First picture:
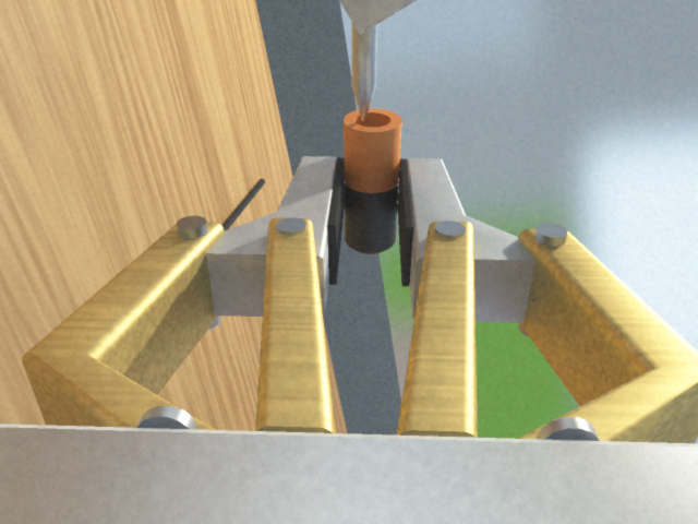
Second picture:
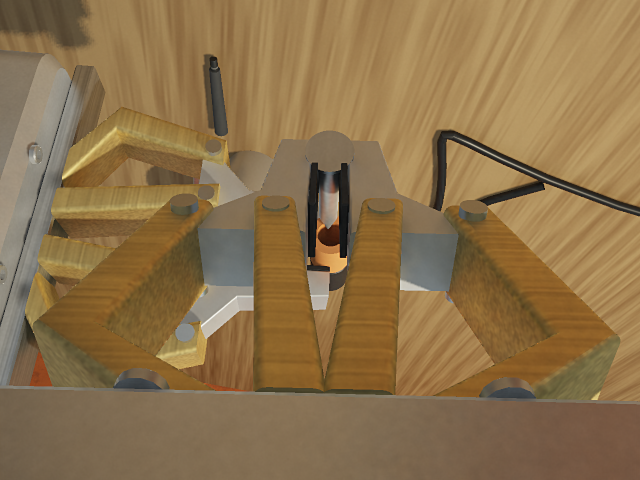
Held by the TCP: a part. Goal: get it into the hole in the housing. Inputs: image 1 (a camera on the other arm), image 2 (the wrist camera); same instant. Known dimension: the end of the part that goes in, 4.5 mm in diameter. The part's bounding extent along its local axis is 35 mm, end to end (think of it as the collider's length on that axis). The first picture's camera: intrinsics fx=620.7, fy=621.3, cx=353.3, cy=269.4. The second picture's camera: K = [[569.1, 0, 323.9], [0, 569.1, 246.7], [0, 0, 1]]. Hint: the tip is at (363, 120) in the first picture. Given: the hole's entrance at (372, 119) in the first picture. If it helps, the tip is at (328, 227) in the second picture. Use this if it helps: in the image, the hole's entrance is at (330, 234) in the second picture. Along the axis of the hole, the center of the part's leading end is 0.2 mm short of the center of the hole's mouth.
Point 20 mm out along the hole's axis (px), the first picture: (375, 9)
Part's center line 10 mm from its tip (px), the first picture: (364, 68)
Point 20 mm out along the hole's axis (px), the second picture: (332, 195)
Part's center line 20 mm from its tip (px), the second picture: (328, 188)
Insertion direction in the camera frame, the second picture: [0.00, 0.42, 0.91]
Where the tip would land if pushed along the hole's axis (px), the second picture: (328, 227)
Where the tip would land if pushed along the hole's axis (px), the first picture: (363, 121)

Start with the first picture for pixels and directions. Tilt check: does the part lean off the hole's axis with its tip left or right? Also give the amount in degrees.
0°

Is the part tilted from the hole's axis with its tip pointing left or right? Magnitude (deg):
0°

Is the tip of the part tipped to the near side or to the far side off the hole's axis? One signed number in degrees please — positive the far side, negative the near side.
0

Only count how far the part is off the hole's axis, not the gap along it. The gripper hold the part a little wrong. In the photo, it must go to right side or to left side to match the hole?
Right side

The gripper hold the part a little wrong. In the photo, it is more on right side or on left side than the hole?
Left side

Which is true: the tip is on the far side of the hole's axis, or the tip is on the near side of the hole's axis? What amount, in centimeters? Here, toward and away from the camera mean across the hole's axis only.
Near side, 0.1 cm

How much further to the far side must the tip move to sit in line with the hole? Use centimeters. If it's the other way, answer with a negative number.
0.1
